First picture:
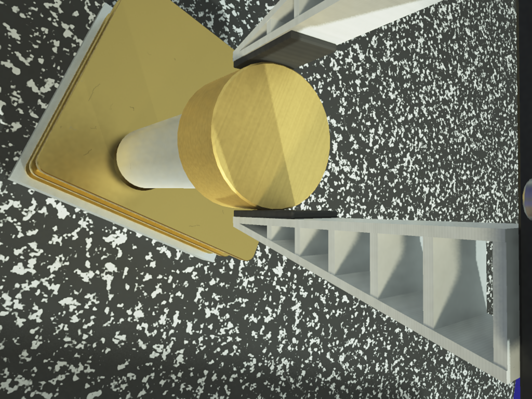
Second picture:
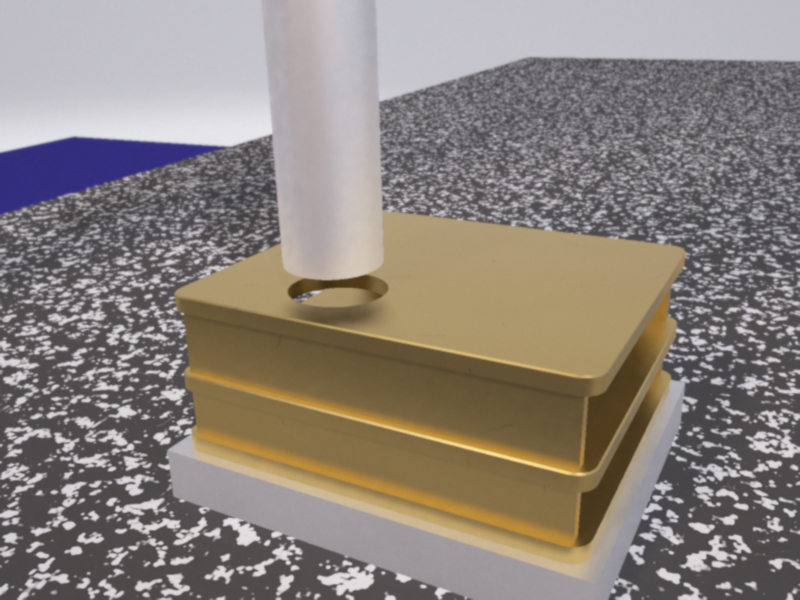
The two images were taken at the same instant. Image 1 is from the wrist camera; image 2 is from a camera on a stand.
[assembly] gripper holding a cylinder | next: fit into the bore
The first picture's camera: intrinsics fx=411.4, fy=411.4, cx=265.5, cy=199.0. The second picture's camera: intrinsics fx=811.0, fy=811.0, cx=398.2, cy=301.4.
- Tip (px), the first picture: (146, 158)
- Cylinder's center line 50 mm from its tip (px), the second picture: (322, 65)
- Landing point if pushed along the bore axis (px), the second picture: (334, 287)
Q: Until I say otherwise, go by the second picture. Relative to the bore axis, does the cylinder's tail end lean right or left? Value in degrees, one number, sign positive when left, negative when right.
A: +0.5
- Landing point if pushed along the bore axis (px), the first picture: (141, 160)
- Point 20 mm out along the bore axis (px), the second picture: (334, 215)
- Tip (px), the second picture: (333, 261)
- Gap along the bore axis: 7.4 mm
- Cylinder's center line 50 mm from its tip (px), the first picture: (196, 150)
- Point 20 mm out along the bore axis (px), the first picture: (159, 157)
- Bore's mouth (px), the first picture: (143, 161)
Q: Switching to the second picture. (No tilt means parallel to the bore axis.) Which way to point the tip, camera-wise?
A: Toward the camera.
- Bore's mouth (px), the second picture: (338, 288)
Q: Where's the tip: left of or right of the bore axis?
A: Left
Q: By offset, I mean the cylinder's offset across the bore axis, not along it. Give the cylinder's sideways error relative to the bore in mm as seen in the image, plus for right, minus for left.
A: -0.9 mm
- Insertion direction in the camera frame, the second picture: [0.01, 0.93, 0.36]
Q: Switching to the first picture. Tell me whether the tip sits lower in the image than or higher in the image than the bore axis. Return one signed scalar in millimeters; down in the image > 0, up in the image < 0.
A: -1.0
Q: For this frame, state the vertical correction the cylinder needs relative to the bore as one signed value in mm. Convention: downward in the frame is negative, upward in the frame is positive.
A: -1.0 mm
